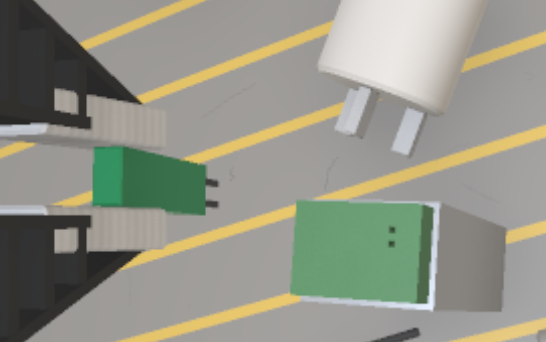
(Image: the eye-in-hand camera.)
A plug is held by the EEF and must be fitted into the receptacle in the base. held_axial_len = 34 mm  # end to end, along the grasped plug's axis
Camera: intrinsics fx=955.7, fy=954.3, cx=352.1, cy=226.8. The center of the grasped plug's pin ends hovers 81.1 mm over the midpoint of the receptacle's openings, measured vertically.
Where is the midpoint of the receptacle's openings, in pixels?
(391, 236)
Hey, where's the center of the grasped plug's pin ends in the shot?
(215, 194)
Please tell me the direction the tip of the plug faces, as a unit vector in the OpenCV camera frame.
[0.29, 0.04, 0.96]
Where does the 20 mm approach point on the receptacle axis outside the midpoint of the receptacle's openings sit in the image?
(362, 229)
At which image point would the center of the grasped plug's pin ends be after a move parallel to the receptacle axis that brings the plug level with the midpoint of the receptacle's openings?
(381, 233)
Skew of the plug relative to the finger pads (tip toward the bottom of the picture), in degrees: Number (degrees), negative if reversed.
2
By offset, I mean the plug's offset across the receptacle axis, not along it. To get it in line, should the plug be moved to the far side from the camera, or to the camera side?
To the camera side, 2.8 mm.
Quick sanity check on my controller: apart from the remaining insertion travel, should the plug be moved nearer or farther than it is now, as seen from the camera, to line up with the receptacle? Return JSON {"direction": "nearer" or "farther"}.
{"direction": "nearer"}
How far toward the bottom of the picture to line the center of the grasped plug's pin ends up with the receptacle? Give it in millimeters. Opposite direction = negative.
0.2
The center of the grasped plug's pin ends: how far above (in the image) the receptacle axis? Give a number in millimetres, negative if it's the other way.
0.2
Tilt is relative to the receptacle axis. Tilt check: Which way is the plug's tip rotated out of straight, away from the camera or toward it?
The tip is rotated 6° away from the camera.
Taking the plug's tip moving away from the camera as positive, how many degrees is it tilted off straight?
6°
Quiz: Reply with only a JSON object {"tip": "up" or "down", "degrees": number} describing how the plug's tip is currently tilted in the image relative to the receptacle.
{"tip": "up", "degrees": 2}
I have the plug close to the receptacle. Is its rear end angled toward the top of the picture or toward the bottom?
Bottom
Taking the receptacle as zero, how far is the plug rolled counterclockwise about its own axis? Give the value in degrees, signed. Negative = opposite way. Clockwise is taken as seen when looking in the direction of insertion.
2
